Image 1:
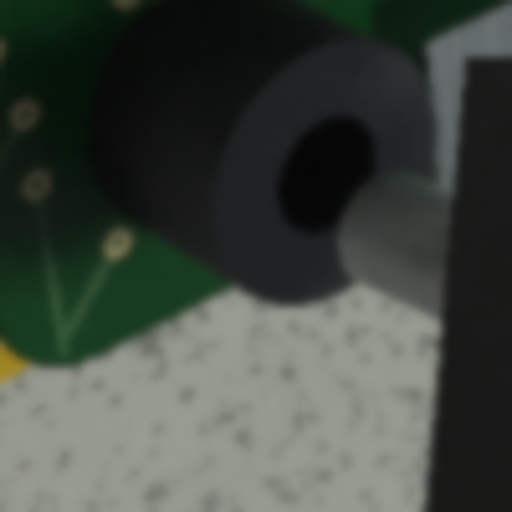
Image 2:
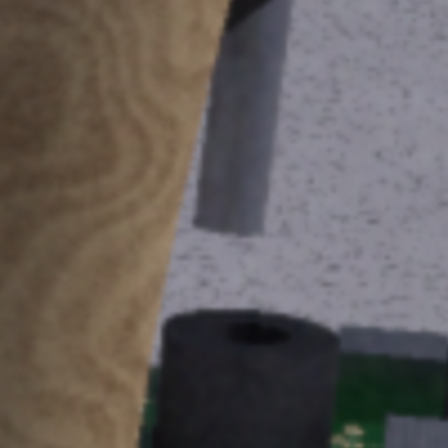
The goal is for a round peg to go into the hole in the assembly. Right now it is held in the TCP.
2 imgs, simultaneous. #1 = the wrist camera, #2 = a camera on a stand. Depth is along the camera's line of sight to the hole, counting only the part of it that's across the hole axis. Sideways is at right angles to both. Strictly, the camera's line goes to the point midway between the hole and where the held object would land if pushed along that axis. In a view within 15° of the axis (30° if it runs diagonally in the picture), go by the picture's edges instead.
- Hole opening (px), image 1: (327, 174)
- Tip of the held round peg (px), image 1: (385, 228)
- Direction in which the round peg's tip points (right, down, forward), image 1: [-0.69, -0.22, 0.69]
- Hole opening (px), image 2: (251, 333)
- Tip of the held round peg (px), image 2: (228, 228)
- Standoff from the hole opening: 8 mm
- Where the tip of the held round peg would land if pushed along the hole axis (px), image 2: (219, 325)
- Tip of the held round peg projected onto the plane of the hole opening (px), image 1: (283, 169)
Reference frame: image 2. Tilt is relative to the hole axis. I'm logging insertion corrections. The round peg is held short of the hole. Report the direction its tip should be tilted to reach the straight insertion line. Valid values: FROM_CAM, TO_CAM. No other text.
FROM_CAM
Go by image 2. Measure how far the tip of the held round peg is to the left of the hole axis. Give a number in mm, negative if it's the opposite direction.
3
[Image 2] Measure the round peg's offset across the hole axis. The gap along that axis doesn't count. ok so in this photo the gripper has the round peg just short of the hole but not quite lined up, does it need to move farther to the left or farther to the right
farther to the right
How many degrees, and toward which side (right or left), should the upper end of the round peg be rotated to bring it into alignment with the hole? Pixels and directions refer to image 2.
2° to the left
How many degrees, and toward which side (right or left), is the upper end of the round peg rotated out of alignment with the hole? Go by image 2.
2° to the right
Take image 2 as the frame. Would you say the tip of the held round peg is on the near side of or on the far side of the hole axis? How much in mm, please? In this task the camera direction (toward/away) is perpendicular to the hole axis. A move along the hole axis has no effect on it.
Far side, 2 mm
